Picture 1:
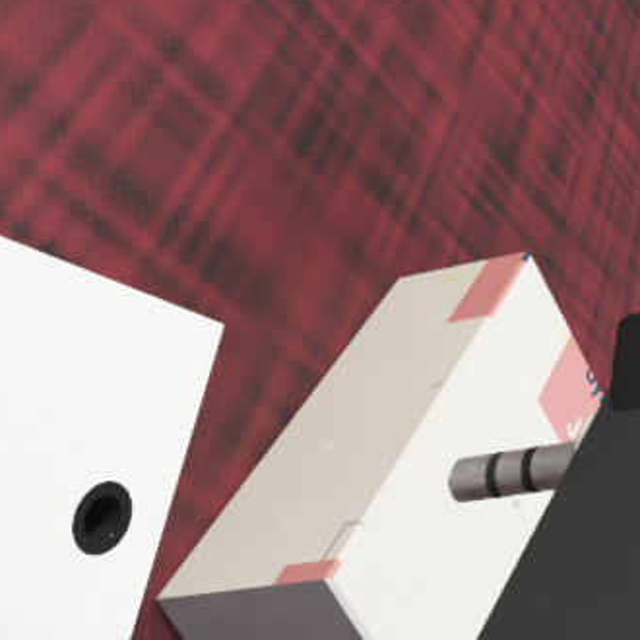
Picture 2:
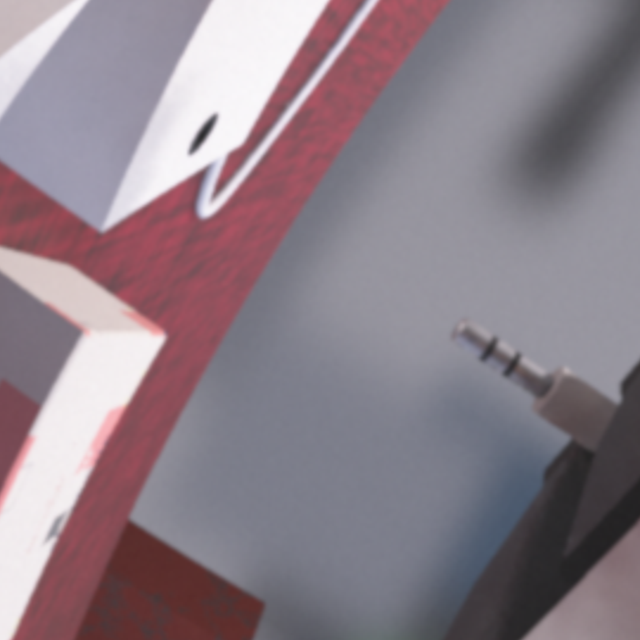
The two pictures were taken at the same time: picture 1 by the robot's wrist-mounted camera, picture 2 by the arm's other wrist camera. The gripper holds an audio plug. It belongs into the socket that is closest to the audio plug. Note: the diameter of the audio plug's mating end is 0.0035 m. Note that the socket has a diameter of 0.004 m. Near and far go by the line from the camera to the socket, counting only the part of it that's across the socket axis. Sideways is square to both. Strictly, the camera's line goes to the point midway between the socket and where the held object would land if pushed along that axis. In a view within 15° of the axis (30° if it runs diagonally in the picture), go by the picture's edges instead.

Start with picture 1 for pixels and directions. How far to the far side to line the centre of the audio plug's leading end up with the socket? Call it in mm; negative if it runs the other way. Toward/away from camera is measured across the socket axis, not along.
-2
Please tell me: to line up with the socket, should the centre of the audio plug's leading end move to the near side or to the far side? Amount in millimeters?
2 mm to the near side
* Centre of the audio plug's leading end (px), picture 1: [457, 480]
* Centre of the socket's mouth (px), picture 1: [103, 517]
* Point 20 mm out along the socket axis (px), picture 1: [265, 493]
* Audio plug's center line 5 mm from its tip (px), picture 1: [505, 473]
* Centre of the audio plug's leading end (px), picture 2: [456, 327]
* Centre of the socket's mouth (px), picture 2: [203, 134]
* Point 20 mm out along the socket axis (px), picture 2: [334, 223]
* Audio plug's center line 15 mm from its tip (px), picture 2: [554, 393]
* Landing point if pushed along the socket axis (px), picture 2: [193, 149]
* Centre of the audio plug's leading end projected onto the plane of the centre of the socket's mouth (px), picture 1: [117, 530]
